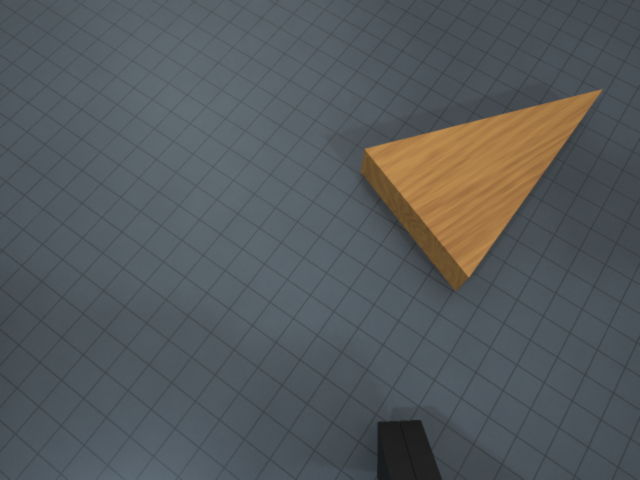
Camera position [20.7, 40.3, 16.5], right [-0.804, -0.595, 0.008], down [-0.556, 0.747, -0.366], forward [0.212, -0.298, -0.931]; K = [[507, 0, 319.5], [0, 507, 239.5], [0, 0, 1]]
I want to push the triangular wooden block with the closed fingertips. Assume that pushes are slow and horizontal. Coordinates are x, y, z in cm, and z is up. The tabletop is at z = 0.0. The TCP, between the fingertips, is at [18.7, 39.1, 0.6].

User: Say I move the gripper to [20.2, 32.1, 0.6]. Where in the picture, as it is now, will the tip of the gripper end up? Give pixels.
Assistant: [473, 236]

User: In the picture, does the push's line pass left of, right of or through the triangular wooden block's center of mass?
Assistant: Right of it

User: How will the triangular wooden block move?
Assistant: It slides, and turns counterclockwise by about 10° (seen from above).

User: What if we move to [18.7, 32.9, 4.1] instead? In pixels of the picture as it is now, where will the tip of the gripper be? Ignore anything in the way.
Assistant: [545, 245]

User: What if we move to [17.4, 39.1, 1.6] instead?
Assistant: [445, 478]
